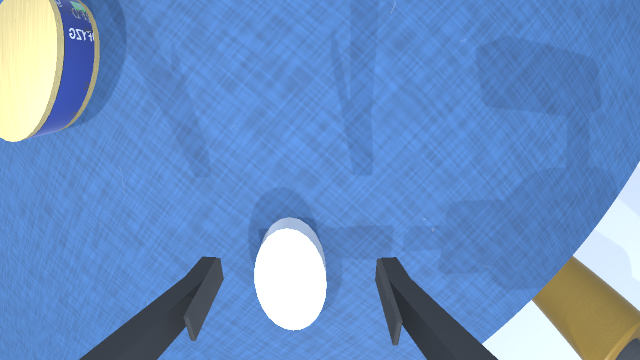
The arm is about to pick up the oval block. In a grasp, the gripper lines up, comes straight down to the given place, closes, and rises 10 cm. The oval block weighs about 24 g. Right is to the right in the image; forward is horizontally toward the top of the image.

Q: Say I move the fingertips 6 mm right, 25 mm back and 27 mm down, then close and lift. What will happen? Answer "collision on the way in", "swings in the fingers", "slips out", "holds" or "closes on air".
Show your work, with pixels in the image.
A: Open fingertips: (252, 281) and (375, 280)
Their height above the table: 5 mm
Way in: clear.
The fingers overlap it by 9 mm from their tips.
Width at the pads: 37 mm
Once gripped, the pads press on it head-on.
Weight: about 24 g
Center of mass: (291, 277), 4 mm horizontally from the middle of where it's gripped
The pads can hold that.
Answer: holds

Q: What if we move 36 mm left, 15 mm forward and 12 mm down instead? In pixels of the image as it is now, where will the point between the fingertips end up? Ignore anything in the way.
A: (221, 226)

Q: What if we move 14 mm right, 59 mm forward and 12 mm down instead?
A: (329, 128)

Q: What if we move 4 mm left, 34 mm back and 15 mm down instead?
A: (294, 308)
